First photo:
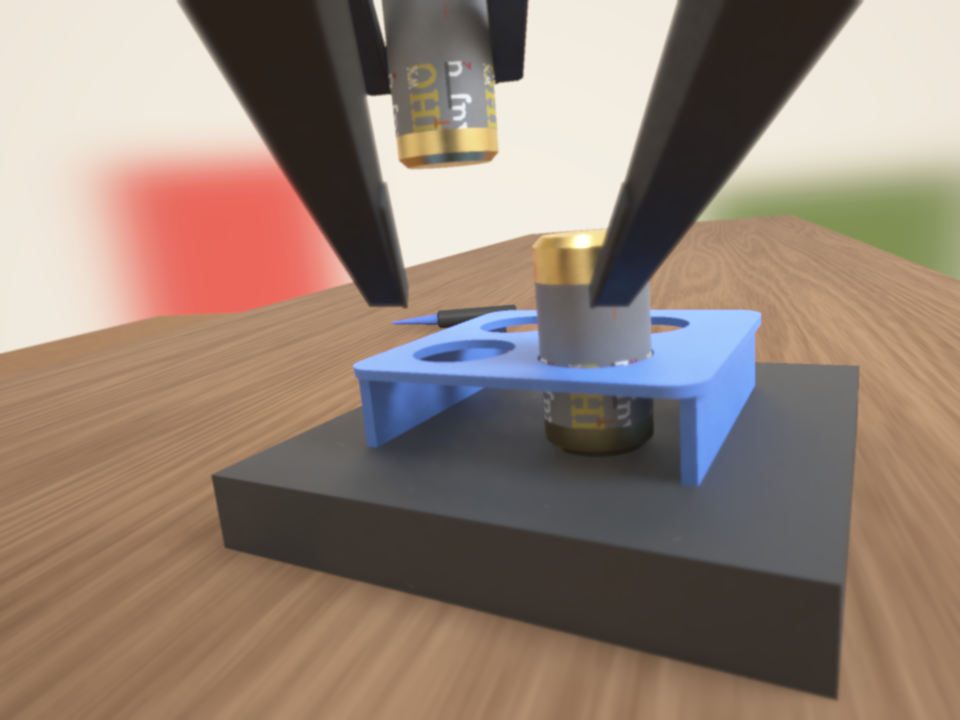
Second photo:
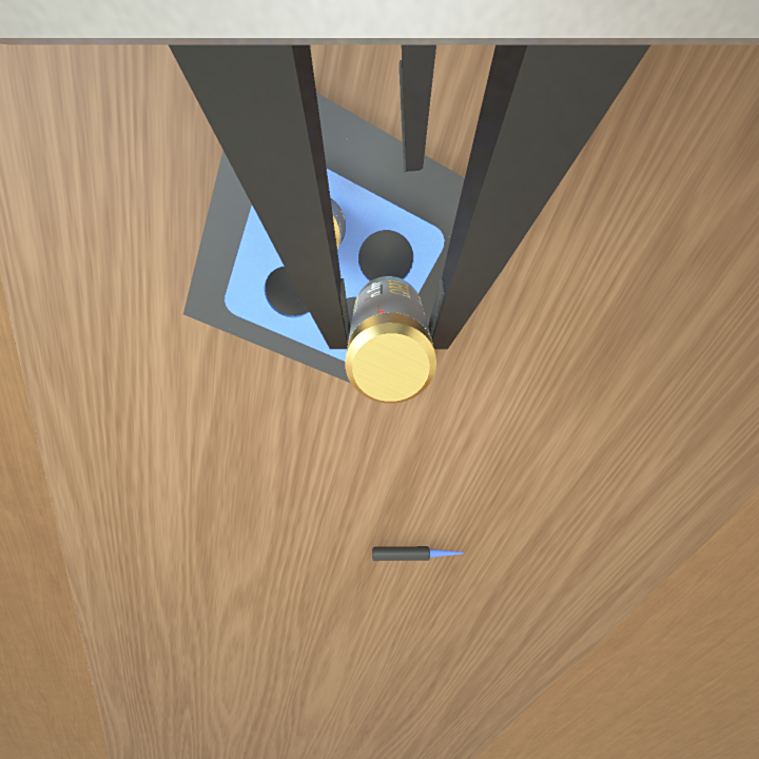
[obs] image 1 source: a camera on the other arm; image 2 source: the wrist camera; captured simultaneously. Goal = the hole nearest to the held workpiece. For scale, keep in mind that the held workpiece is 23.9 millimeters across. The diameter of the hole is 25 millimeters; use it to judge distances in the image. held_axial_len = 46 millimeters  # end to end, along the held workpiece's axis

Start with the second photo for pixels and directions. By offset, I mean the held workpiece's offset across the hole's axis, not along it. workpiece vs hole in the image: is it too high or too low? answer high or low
low

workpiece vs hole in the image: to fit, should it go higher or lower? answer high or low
high
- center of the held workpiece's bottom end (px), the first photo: (449, 165)
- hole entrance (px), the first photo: (464, 350)
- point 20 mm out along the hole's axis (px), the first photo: (456, 267)
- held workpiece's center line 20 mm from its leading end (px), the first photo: (441, 75)
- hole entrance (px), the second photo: (386, 259)
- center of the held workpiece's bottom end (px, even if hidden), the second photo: (387, 307)
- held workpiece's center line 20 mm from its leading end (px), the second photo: (389, 329)
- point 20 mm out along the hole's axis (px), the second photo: (386, 270)
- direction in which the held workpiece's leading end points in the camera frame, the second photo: [0.01, -0.50, 0.86]
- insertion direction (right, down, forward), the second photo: [0.00, -0.50, 0.86]
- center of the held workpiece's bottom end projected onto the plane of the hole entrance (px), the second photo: (386, 275)
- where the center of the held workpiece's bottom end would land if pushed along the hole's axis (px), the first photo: (466, 344)
